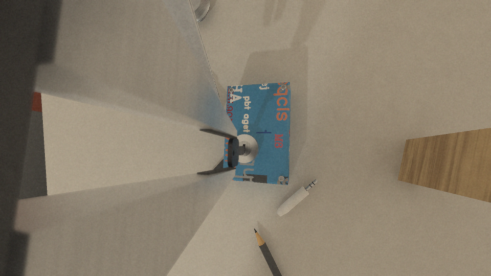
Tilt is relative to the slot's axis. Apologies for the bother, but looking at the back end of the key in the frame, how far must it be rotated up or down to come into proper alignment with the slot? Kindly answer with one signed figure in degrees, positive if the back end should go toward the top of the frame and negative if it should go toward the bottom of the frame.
+4°

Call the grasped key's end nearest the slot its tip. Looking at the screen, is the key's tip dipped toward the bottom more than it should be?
No

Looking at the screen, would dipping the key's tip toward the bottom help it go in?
Yes

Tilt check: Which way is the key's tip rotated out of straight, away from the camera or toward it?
The tip is rotated 5° away from the camera.

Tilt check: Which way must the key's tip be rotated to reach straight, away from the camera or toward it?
The tip must be rotated 5° toward the camera.

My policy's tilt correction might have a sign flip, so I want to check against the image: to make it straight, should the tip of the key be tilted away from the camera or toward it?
The tip should be tilted toward the camera.

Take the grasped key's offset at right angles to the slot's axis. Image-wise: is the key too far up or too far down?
Too far down

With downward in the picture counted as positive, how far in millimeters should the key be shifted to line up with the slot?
-1.4 mm

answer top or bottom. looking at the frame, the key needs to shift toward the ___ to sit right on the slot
top
